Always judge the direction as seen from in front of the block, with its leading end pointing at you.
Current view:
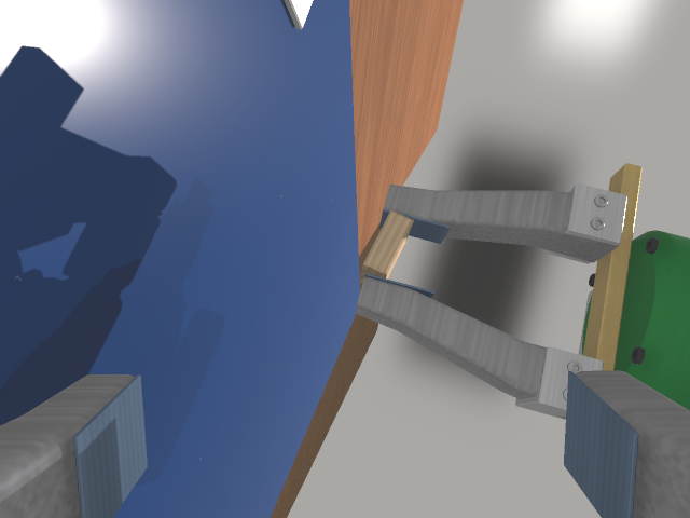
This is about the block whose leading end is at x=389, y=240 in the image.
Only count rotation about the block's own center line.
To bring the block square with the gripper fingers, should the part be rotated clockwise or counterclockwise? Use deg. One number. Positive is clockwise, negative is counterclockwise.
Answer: -11

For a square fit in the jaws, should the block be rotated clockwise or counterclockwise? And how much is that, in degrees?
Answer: 11 deg counterclockwise
